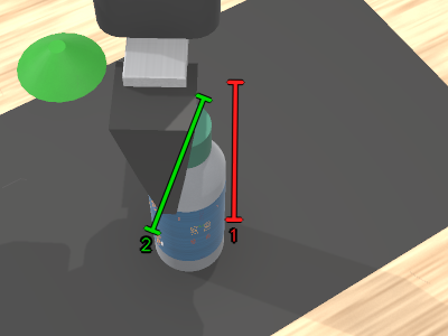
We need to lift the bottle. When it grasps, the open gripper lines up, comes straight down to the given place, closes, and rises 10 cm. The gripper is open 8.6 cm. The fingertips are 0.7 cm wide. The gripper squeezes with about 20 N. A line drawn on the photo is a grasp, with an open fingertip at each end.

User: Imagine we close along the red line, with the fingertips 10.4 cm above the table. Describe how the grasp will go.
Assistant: The fingers miss it, and close on air.
